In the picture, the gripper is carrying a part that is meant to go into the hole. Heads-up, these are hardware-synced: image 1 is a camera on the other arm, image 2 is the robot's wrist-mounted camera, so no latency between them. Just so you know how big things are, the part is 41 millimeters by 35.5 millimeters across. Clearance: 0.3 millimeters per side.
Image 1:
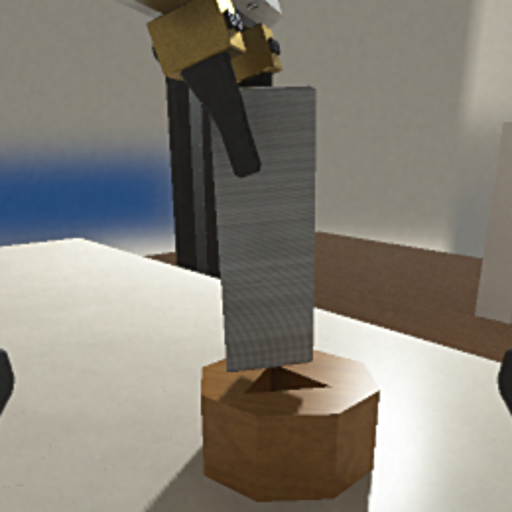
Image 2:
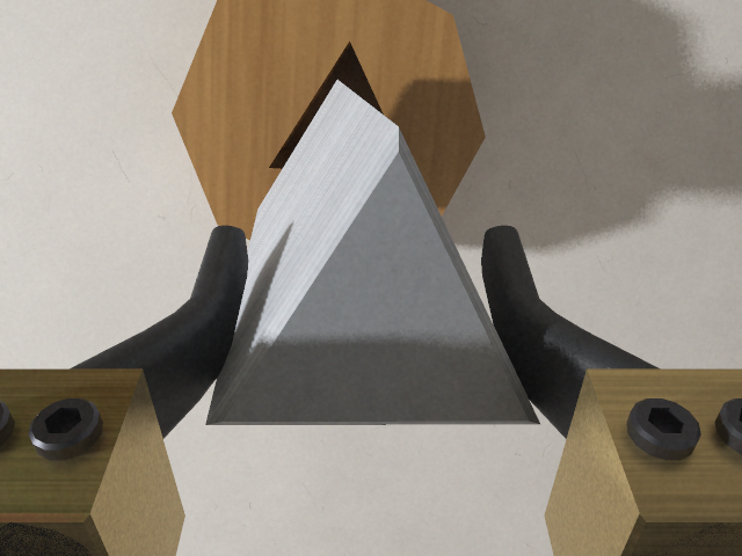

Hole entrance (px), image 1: x=282, y=380
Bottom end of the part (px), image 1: x=264, y=358
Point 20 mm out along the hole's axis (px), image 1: x=282, y=340
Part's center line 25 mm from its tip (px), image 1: x=263, y=308
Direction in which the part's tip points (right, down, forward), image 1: [0.04, 0.88, 0.48]
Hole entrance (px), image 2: x=343, y=130
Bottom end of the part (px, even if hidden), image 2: x=333, y=168
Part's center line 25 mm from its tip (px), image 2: x=338, y=185
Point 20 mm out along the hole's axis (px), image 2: x=342, y=139
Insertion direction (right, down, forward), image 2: [-0.01, -0.32, 0.95]
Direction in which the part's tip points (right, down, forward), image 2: [-0.10, -0.33, 0.94]
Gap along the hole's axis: 9.4 mm
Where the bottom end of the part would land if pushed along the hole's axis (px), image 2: x=334, y=163
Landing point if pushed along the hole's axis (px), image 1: x=264, y=376
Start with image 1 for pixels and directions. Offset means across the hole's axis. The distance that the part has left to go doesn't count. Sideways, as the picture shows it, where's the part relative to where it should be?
Too far left
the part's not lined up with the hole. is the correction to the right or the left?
to the right
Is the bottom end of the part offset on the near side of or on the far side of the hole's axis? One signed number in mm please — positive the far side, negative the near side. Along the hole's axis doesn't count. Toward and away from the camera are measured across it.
4.8
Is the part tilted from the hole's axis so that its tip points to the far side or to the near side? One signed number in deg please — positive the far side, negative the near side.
5
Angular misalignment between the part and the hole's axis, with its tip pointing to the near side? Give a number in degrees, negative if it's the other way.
-5
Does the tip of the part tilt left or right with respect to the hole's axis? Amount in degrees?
2° right
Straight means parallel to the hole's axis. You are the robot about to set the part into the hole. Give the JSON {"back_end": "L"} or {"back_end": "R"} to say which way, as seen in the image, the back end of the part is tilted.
{"back_end": "L"}
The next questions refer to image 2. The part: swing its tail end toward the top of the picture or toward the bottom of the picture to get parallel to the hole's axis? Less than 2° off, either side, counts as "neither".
neither
